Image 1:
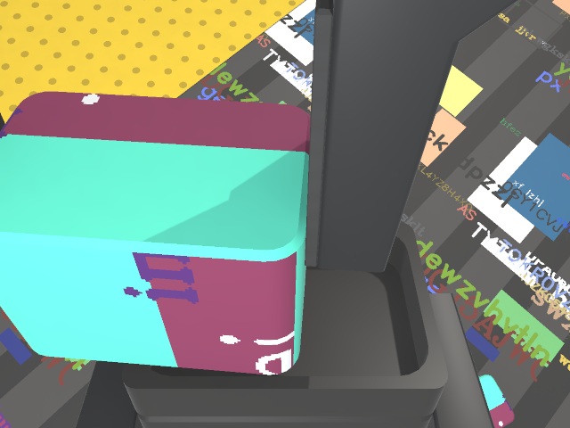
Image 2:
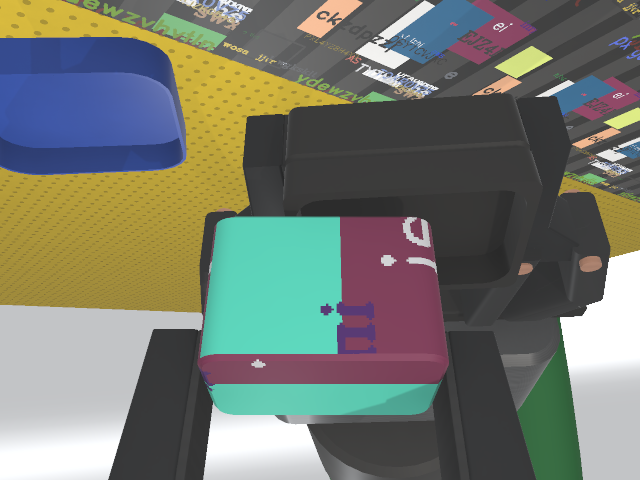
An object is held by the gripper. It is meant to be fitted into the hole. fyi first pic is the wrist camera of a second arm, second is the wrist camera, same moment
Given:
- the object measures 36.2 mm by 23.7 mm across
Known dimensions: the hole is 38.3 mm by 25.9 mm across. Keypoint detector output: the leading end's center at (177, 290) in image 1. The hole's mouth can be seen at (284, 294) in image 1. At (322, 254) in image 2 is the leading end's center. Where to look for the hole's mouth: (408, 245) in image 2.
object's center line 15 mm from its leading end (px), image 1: (159, 222)
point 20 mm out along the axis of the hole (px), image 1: (284, 191)
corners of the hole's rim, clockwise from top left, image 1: (166, 229), (403, 229), (435, 376), (134, 376)
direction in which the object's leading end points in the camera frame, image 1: [0.00, 0.66, 0.75]
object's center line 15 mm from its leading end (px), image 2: (322, 329)
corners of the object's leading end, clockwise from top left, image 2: (217, 216), (428, 216), (411, 286), (233, 286)
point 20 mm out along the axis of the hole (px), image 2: (419, 344)
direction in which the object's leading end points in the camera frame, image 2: [0.00, -0.82, 0.58]
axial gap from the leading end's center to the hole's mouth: 1.0 mm
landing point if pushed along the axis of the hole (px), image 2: (322, 249)
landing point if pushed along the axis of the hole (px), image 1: (178, 294)
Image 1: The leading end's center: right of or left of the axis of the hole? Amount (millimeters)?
15.2 mm left
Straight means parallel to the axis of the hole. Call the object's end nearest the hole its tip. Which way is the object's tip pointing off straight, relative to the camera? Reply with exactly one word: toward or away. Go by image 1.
away
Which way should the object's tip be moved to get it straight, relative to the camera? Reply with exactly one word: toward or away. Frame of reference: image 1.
toward
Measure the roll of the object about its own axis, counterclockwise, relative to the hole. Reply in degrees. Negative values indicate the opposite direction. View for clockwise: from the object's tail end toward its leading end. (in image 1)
-5
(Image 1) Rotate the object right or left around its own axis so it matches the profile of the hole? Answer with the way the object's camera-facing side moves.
right
